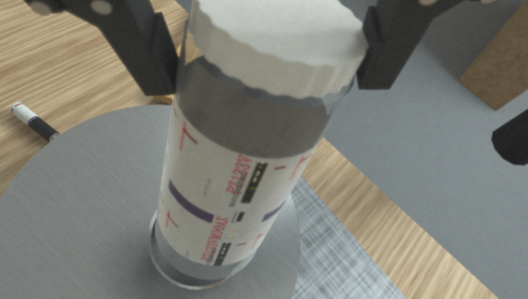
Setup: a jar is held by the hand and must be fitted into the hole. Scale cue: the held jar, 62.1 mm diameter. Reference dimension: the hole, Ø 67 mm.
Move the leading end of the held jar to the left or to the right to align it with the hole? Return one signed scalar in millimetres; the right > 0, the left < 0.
-2.6
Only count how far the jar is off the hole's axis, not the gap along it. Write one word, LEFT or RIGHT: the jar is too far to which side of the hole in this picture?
RIGHT
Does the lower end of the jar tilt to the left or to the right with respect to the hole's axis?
left
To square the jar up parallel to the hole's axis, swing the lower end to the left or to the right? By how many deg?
right, 4 degrees
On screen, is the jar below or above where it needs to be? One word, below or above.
below
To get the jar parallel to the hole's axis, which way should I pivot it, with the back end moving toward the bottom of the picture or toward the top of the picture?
down
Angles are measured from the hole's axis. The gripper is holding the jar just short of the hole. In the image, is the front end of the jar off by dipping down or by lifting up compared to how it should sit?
down
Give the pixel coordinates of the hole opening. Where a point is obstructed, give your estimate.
[200, 234]
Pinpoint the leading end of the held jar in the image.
[208, 228]
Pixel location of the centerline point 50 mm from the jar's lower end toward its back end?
[226, 180]
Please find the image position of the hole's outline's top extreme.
[205, 188]
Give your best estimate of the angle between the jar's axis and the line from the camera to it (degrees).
30 degrees
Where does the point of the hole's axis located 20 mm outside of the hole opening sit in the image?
[203, 226]
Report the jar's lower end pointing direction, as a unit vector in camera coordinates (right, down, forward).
[-0.28, 0.68, 0.67]
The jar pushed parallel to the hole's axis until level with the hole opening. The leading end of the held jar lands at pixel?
[204, 242]
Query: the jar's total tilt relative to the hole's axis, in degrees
15 degrees
